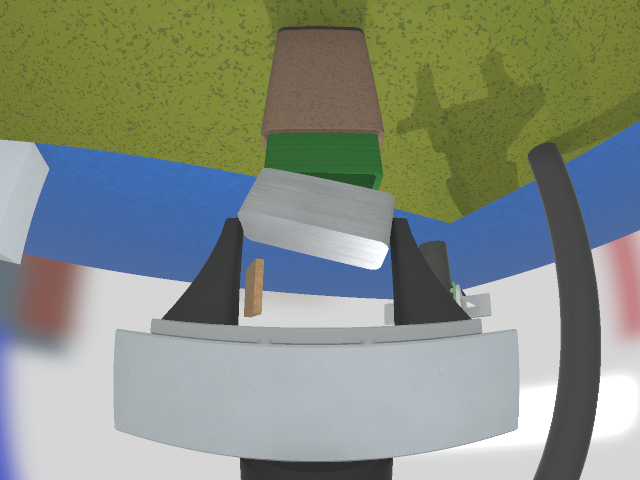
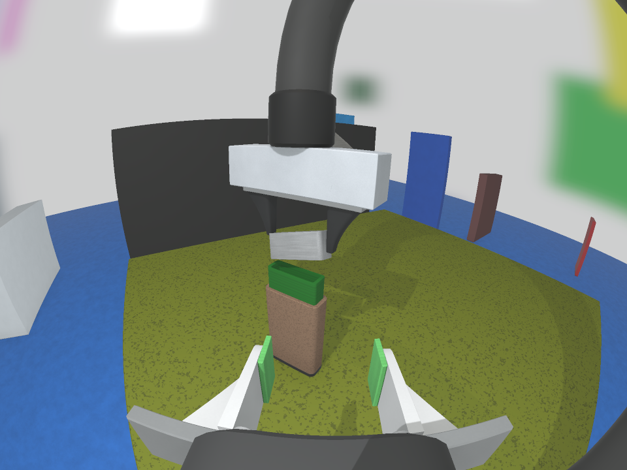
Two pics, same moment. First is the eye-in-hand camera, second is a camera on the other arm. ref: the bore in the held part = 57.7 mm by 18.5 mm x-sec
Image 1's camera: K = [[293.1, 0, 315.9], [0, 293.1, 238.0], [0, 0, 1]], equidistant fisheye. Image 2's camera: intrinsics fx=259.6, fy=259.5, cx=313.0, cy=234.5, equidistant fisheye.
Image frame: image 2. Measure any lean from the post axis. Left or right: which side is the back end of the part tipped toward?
Left
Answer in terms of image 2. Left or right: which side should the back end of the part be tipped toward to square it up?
Right
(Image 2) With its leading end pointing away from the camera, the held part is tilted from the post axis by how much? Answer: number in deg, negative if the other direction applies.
-20
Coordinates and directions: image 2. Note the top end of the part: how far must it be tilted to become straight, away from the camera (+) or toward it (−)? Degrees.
-20°
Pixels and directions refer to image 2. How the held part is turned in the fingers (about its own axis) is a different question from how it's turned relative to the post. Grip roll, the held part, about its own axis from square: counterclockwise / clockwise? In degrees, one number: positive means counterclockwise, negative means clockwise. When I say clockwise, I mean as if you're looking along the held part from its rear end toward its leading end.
-2
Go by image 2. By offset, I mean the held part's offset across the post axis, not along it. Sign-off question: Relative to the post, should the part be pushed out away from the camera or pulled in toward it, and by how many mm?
In toward the camera, 5.4 mm
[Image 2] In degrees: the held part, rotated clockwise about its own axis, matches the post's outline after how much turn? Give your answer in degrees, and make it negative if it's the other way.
0
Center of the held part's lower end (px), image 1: (325, 195)
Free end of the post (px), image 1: (323, 182)
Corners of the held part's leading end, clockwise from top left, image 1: (259, 165), (397, 194), (386, 225), (264, 197)
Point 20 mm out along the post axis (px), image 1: (323, 219)
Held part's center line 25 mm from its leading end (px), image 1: (310, 240)
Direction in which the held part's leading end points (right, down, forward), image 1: [0.25, -0.80, 0.55]
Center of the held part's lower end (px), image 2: (300, 258)
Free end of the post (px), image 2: (295, 271)
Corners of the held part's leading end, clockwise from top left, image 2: (269, 258), (282, 256), (333, 257), (321, 260)
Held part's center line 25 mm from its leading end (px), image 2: (298, 232)
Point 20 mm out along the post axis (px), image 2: (295, 252)
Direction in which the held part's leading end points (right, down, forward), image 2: [0.06, 1.00, 0.04]
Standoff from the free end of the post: 11.2 mm
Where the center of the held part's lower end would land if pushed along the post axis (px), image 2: (299, 268)
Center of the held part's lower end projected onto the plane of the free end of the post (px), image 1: (324, 174)
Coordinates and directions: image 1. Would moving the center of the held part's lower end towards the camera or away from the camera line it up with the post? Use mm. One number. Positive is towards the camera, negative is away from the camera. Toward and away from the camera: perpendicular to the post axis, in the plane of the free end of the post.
-6.9
